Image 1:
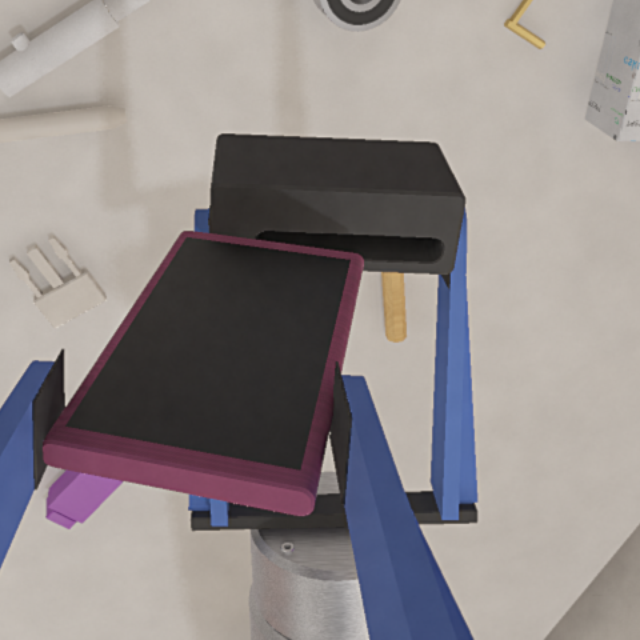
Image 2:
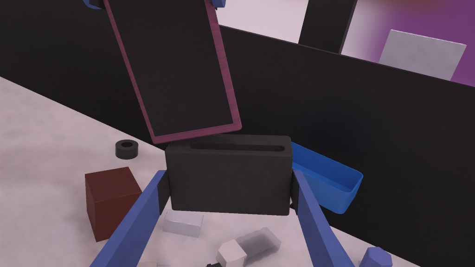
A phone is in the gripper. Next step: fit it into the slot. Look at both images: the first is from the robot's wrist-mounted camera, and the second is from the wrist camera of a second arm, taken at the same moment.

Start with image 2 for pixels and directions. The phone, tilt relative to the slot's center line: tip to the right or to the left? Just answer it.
Right

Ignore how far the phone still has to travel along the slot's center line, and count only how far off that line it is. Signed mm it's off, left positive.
23.1 mm

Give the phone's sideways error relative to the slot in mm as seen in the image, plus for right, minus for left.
-23.1 mm

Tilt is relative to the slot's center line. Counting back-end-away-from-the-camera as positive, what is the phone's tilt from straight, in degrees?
3 degrees

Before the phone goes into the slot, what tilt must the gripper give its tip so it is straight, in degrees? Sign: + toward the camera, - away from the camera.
-3°

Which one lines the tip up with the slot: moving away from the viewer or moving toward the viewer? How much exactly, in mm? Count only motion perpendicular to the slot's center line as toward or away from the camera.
Toward, 5.0 mm

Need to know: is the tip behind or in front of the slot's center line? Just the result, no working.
Behind
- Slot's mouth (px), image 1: [348, 247]
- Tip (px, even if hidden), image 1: [269, 251]
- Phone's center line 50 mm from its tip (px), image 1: [230, 342]
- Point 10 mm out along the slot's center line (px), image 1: [352, 263]
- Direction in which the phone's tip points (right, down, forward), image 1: [0.23, -0.44, 0.87]
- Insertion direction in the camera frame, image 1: [0.03, -0.47, 0.88]
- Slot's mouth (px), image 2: [236, 146]
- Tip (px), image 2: [197, 135]
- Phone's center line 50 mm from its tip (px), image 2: [172, 50]
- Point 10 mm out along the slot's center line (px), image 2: [236, 131]
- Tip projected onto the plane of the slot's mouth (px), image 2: [197, 145]
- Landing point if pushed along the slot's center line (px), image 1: [269, 241]
